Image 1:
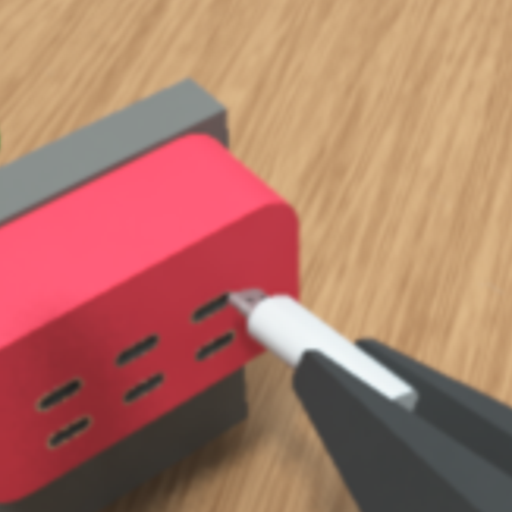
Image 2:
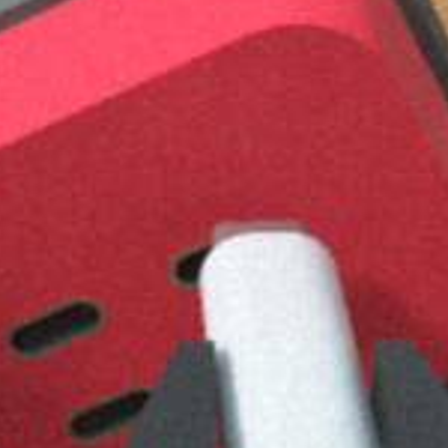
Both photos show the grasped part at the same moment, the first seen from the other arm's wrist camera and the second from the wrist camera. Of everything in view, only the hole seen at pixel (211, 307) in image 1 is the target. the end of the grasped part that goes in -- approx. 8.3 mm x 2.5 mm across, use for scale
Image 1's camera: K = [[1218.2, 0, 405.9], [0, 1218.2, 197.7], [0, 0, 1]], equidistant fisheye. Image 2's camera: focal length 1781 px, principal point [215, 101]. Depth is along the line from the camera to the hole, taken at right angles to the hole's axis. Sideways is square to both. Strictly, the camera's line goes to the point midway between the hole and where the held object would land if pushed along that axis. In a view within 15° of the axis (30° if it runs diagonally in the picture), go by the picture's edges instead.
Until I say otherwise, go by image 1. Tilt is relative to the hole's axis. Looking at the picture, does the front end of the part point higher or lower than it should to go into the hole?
lower
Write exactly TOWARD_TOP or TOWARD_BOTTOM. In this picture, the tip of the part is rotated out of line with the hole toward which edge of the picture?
TOWARD_BOTTOM
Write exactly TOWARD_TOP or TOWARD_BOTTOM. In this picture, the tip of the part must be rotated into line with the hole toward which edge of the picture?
TOWARD_TOP
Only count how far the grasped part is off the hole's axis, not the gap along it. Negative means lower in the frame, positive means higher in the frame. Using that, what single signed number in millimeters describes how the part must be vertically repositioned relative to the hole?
-5.7 mm
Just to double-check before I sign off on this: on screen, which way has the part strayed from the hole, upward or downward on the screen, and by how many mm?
Upward, 5.7 mm
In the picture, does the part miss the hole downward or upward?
It misses upward in the picture.
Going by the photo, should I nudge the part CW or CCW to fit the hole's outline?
Nudge it 27° CCW.
